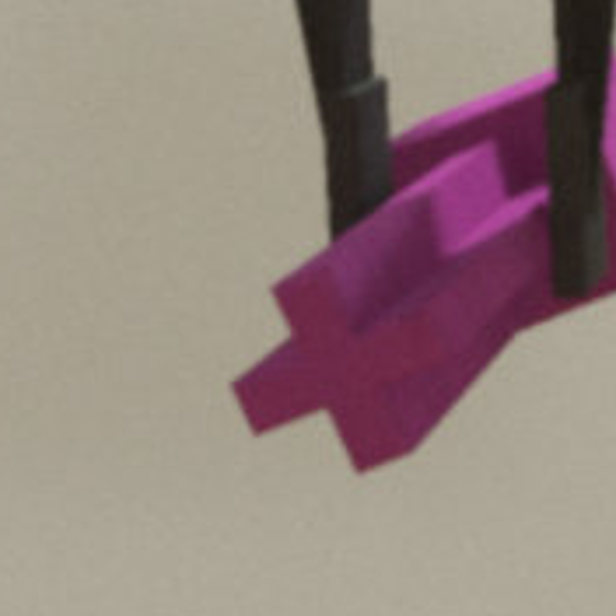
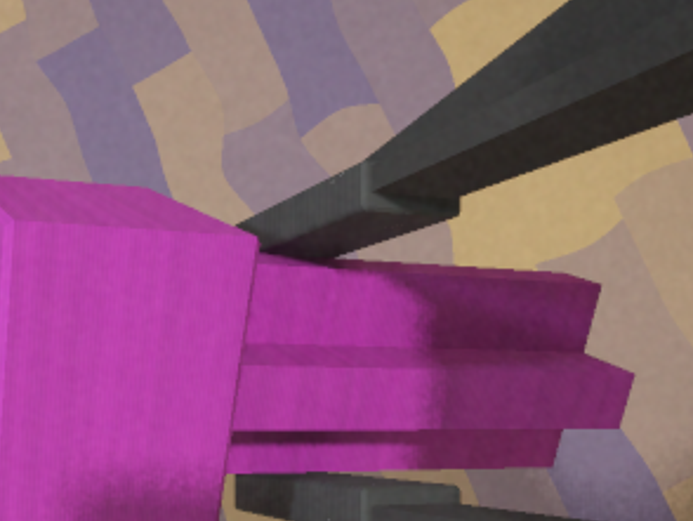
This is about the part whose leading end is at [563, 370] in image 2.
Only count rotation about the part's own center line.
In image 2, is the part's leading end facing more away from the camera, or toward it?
away
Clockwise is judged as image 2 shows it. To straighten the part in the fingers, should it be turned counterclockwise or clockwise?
counterclockwise
